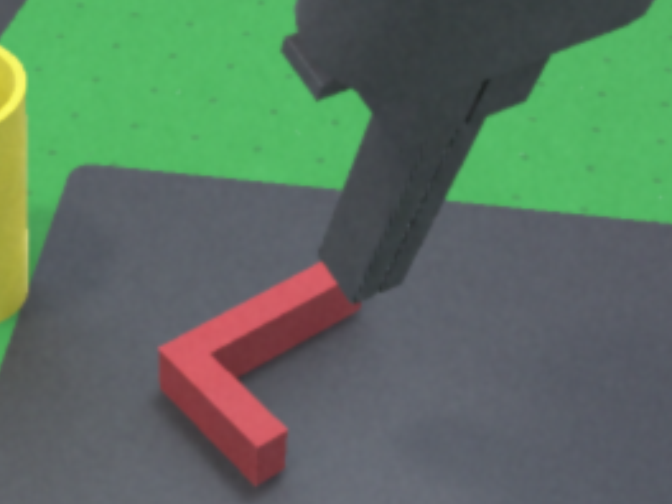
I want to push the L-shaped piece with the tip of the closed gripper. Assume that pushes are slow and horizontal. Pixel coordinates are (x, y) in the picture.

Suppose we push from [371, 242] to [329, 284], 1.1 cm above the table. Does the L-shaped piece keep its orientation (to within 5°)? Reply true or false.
true
